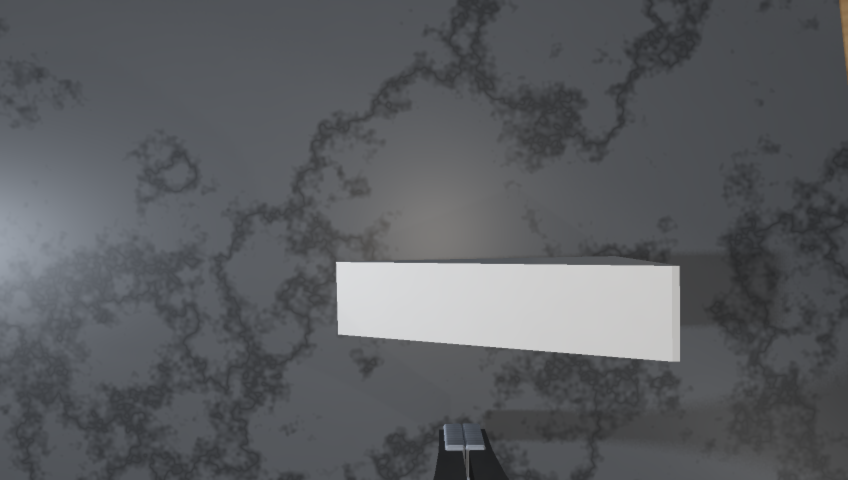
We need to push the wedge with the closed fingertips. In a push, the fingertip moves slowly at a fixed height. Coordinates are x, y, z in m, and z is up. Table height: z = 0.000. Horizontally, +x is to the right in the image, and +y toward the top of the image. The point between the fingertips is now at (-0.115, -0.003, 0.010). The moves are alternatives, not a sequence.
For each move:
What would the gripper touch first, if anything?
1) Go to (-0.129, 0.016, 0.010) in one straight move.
Nothing
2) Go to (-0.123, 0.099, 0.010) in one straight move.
The wedge
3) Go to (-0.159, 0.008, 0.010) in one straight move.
Nothing
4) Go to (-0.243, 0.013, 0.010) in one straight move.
Nothing
